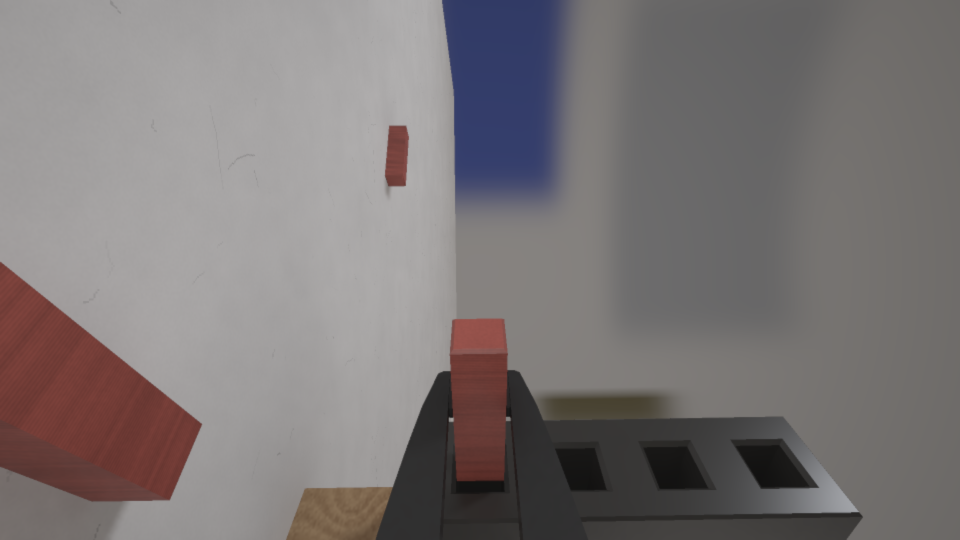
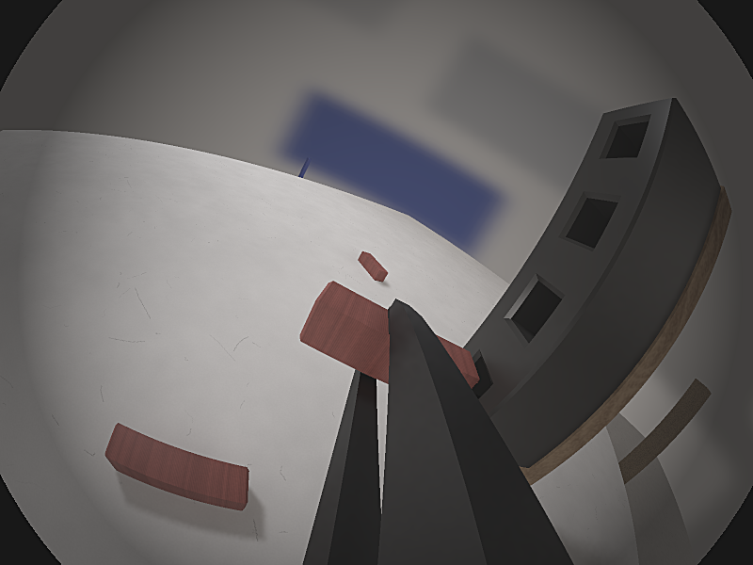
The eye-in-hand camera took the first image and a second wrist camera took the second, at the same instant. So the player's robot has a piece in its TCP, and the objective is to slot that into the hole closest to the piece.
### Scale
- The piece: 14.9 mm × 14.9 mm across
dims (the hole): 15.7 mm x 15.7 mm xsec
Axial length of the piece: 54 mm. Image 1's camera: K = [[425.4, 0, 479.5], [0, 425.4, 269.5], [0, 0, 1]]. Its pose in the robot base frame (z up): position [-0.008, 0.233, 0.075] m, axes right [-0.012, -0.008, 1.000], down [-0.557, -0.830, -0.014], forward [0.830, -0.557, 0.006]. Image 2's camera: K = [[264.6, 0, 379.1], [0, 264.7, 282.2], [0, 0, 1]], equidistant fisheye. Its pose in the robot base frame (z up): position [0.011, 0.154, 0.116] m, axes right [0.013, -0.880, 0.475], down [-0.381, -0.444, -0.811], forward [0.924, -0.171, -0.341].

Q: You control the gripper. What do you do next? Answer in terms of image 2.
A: It's lined up and straight, so push it straight in.
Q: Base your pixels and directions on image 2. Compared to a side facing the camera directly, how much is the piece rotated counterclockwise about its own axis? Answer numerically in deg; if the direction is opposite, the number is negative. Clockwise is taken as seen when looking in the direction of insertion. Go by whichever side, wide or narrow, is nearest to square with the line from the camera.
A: -32
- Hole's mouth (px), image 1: (479, 467)
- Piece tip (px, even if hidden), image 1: (480, 461)
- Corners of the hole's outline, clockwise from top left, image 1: (457, 447), (502, 446), (504, 488), (455, 489)
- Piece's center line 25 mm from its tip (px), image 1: (479, 408)
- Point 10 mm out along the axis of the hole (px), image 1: (479, 447)
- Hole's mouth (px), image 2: (468, 384)
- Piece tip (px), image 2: (463, 381)
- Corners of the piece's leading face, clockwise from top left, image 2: (470, 356), (479, 380), (454, 406), (449, 381)
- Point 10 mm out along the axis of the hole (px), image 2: (445, 373)
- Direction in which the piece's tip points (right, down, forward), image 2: [0.88, 0.47, 0.10]
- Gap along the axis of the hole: 3 mm
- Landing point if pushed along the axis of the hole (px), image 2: (468, 383)
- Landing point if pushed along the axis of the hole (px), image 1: (480, 466)
